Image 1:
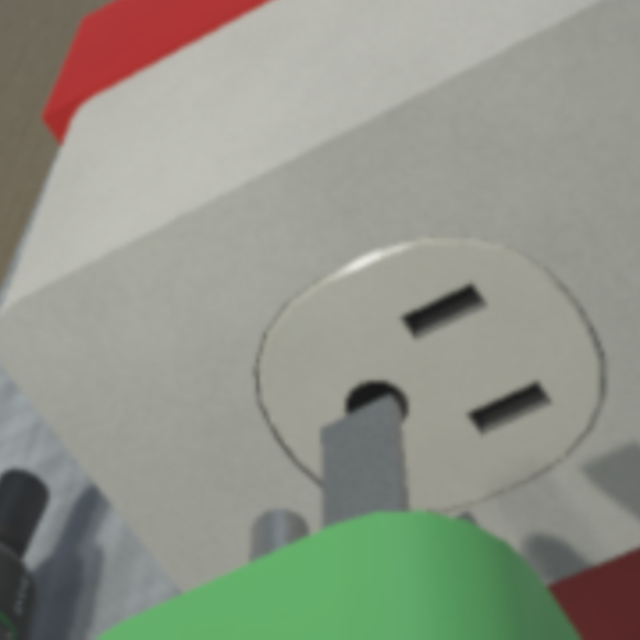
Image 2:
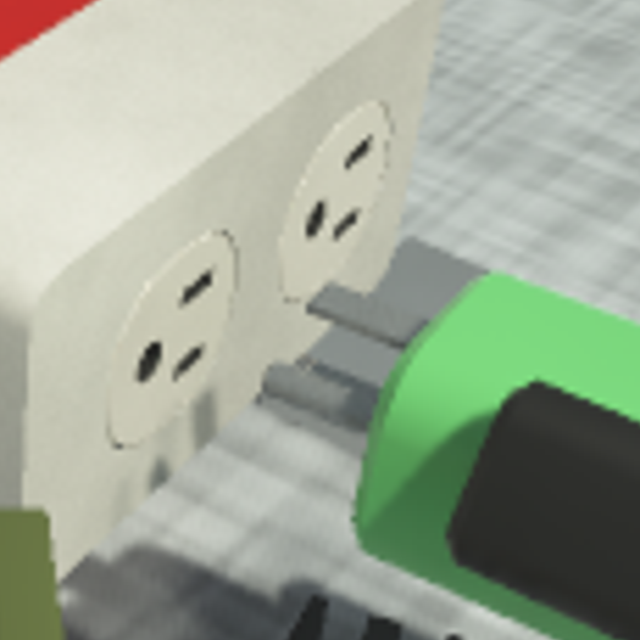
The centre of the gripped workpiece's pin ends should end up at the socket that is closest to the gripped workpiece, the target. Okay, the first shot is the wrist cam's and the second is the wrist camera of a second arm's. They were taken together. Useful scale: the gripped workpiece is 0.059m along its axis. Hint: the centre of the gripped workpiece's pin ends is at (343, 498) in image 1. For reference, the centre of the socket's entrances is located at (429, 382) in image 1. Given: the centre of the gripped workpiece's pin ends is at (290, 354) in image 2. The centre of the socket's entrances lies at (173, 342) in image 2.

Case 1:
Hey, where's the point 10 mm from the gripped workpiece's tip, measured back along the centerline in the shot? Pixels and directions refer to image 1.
(347, 608)
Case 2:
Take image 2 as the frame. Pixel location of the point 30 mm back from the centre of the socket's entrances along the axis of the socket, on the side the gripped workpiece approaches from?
(361, 427)
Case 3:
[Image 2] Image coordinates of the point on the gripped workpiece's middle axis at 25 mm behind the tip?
(467, 428)
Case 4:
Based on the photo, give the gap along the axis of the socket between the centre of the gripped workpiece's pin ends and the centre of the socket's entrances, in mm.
20 mm
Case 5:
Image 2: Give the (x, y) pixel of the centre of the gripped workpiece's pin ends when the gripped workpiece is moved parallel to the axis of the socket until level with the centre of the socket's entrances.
(163, 298)
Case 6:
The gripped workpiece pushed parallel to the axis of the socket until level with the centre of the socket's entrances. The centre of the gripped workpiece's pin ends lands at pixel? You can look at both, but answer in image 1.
(344, 326)
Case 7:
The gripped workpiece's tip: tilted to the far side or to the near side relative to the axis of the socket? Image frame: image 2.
Near side
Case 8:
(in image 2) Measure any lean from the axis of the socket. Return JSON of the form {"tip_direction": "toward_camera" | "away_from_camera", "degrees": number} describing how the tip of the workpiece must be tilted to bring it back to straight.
{"tip_direction": "away_from_camera", "degrees": 2}
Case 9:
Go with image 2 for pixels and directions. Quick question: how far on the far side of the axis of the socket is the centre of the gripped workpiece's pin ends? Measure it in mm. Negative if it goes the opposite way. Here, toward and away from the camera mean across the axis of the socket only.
-9
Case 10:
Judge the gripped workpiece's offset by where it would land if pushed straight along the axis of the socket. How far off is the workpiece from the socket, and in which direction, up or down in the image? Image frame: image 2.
5 mm up
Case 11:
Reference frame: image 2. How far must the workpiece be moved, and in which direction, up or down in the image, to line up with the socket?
5 mm down
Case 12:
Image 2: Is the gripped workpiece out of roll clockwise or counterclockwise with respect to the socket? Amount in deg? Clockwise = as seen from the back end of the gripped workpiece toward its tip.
Clockwise, 1°
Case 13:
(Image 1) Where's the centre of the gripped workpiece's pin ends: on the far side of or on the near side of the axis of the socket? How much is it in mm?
Near side, 6 mm
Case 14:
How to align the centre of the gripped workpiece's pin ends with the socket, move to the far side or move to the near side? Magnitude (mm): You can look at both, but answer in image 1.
Far side, 6 mm
